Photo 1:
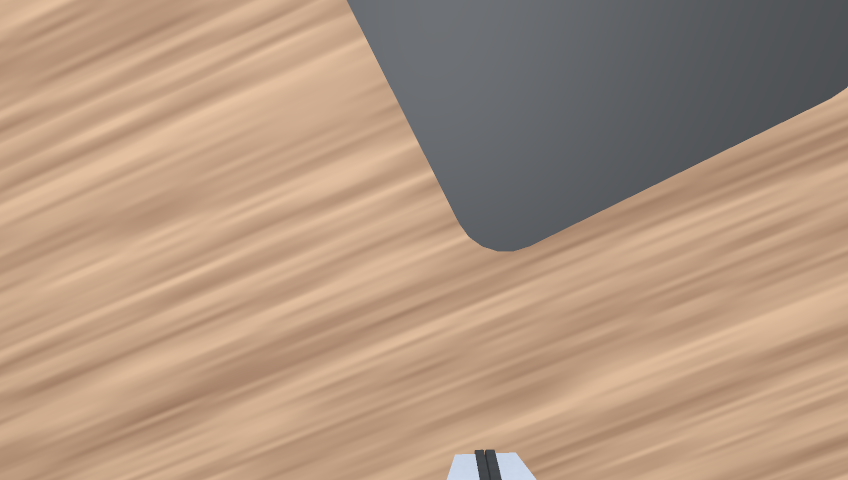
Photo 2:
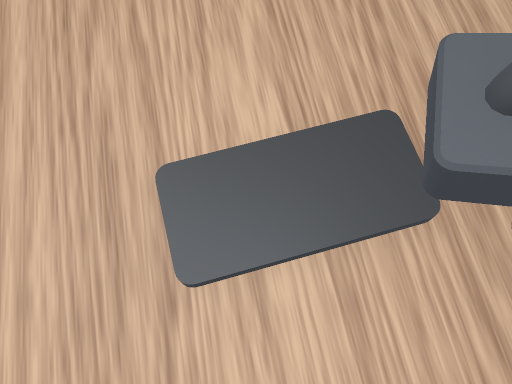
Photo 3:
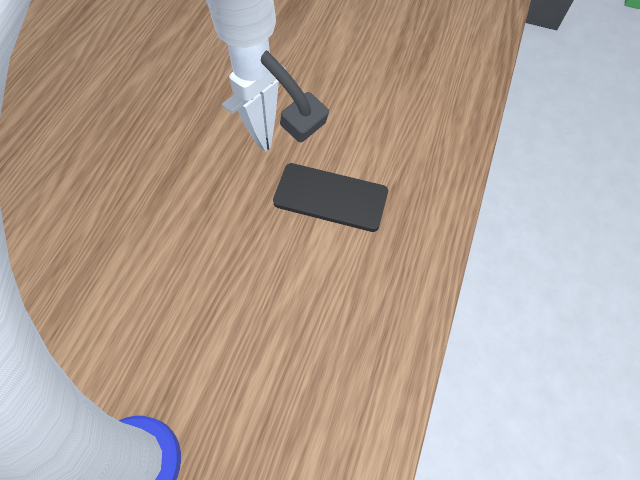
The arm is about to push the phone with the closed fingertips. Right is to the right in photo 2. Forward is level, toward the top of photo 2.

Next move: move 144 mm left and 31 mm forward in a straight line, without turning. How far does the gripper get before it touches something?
About 39 mm
